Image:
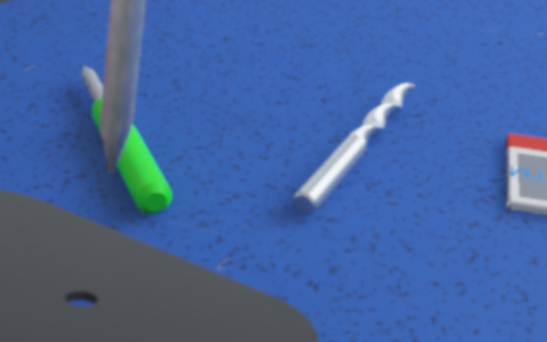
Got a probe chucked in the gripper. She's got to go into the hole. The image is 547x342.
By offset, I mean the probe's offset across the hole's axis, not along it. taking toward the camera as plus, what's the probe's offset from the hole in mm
-1 mm
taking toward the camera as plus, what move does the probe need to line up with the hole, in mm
+1 mm
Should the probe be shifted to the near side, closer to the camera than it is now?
Yes
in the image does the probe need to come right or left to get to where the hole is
left
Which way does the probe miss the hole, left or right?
right
